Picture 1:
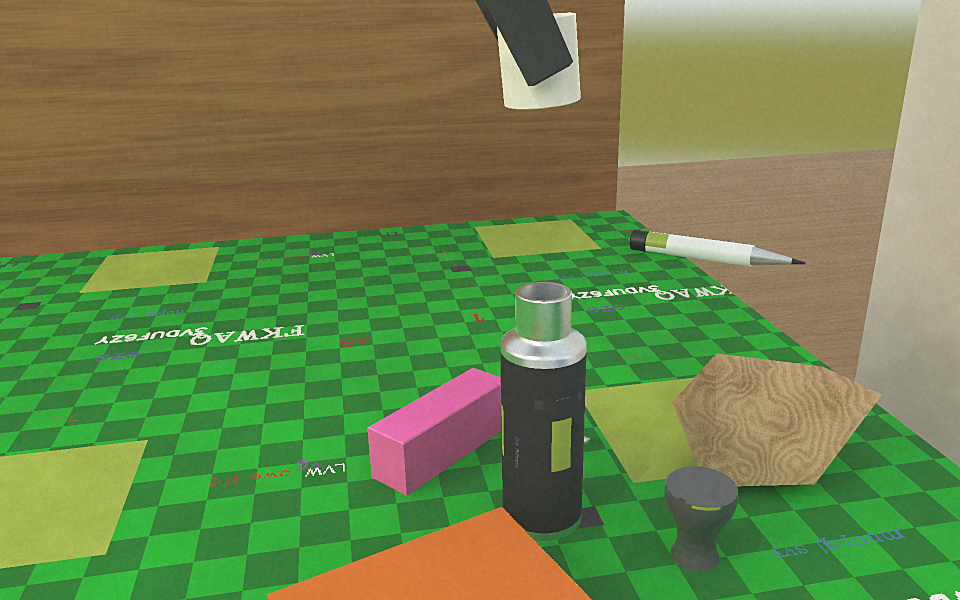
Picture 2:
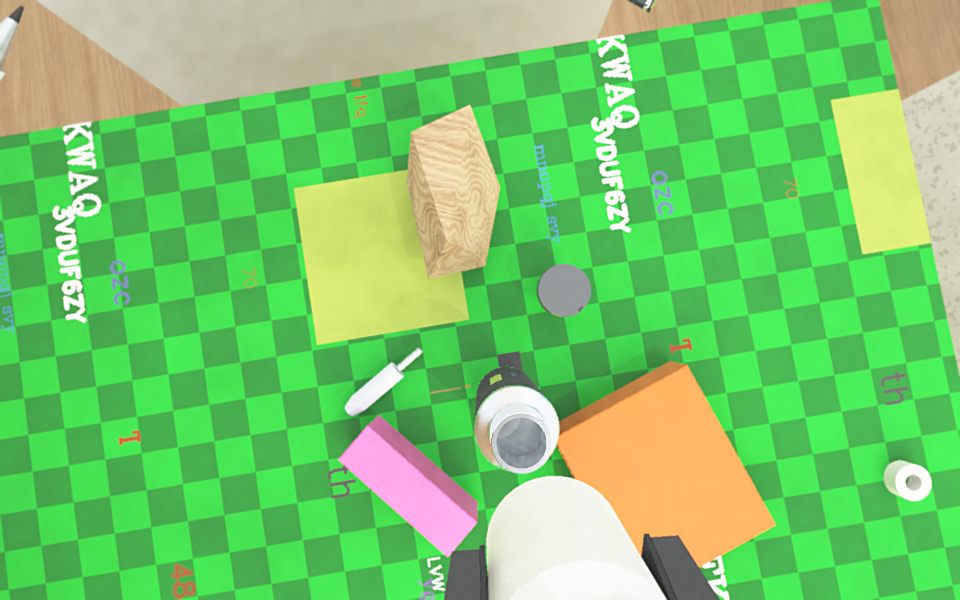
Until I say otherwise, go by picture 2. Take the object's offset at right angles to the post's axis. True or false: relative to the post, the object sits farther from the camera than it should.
True

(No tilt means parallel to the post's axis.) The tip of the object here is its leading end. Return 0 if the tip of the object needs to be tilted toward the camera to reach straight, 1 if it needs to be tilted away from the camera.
1

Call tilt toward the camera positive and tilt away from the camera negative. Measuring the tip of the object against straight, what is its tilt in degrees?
+5°
